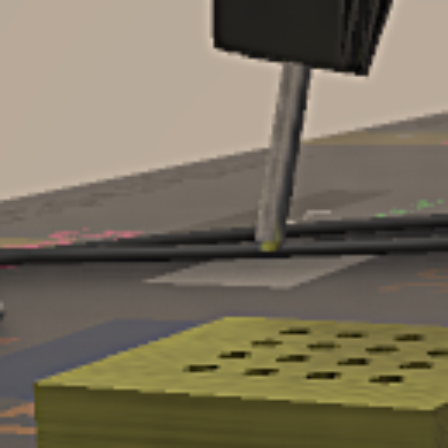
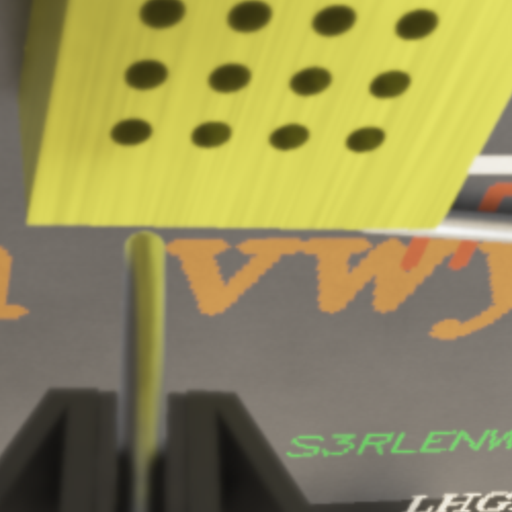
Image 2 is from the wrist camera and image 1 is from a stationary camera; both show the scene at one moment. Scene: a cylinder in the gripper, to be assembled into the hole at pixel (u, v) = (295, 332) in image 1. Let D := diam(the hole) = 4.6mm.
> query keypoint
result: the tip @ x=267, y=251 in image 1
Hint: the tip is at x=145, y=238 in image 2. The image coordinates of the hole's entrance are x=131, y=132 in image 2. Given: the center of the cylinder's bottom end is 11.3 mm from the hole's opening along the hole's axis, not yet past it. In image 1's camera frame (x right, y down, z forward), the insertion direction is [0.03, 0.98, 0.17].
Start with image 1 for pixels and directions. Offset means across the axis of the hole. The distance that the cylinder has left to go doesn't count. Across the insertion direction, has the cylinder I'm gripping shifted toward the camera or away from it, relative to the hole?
It has shifted away from the camera.
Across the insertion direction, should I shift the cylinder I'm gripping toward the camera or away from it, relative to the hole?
I should shift it toward the camera.
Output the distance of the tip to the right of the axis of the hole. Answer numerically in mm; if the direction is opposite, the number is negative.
-3
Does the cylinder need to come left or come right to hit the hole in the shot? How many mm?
Right, 3 mm
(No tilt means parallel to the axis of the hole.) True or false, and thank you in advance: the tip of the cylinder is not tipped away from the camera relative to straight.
True
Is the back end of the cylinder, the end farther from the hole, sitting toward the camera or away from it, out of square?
Away from it
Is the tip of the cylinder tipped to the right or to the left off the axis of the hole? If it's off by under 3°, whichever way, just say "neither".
Left
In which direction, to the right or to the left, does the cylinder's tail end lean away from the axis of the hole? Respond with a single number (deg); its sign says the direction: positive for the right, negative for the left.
+11
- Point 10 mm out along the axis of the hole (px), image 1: x=292, y=261
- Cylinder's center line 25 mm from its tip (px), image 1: x=296, y=72
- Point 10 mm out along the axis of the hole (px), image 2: x=142, y=207
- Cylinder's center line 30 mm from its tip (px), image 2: x=140, y=485
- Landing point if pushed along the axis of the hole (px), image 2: x=132, y=153
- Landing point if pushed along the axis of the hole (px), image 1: x=271, y=331
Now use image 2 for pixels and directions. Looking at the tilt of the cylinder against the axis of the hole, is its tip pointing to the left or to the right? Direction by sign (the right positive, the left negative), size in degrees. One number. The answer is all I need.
+7
